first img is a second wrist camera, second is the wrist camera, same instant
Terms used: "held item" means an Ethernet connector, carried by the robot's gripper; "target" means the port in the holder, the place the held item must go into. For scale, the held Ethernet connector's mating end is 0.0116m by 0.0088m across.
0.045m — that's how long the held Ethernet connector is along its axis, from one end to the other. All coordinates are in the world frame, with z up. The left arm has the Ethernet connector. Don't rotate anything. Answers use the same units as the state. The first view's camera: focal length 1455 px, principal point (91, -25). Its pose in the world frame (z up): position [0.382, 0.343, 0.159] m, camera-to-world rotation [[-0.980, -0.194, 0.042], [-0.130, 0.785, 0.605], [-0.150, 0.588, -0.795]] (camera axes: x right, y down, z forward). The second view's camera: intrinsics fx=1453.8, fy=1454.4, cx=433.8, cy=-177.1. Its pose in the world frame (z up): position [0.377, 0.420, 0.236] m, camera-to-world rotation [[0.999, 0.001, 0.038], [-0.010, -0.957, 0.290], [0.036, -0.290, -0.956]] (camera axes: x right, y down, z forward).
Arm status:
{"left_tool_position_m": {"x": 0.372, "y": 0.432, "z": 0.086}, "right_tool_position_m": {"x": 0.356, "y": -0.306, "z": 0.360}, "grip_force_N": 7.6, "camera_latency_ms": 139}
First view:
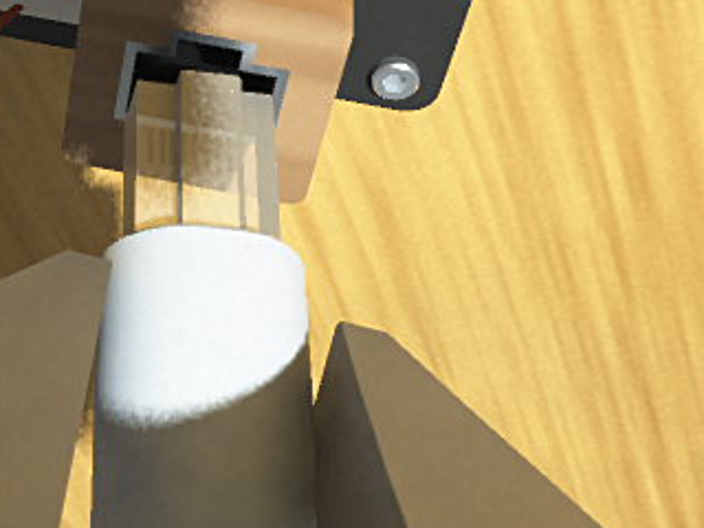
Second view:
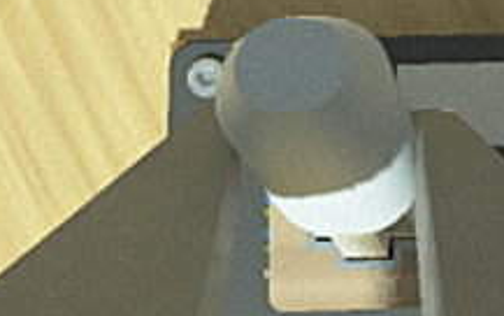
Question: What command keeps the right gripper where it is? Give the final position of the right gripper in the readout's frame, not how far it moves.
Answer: {"x": 0.356, "y": -0.306, "z": 0.360}

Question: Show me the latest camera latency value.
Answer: 139 ms

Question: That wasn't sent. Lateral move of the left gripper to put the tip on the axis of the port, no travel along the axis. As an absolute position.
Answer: {"x": 0.372, "y": 0.432, "z": 0.086}
